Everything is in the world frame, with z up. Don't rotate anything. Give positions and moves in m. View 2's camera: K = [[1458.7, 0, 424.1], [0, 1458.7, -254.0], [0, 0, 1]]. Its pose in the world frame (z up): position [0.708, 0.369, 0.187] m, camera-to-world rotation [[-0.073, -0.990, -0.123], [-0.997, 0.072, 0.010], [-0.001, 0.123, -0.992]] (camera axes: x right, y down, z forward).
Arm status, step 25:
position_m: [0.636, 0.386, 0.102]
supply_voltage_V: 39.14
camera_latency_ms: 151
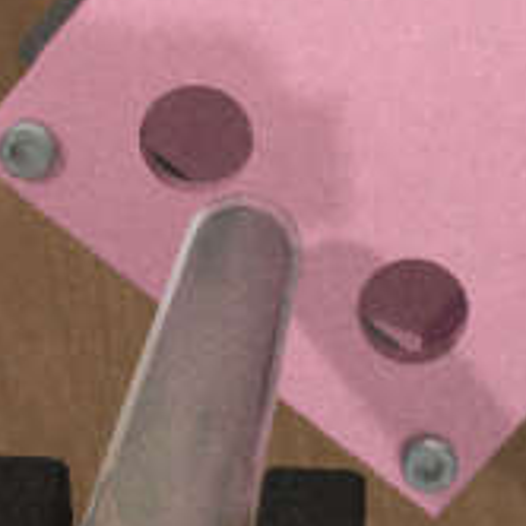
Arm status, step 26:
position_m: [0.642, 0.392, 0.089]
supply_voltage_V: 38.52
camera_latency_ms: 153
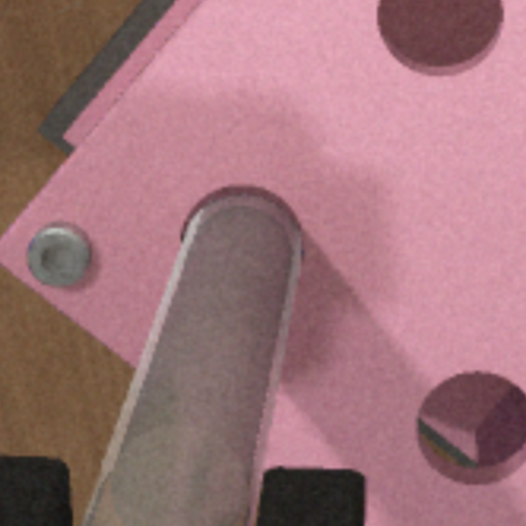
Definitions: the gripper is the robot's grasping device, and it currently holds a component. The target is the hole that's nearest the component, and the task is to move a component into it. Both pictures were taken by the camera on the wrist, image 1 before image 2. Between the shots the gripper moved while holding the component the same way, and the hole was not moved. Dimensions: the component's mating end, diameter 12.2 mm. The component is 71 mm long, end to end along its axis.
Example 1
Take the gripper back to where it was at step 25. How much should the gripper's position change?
[-0.006, -0.006, 0.013]
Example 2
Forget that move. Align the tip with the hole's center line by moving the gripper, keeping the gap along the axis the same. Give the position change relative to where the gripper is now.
[0.000, 0.000, 0.000]
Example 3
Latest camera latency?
153 ms
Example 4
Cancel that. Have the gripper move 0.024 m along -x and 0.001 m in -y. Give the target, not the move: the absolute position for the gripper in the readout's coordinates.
[0.618, 0.391, 0.089]
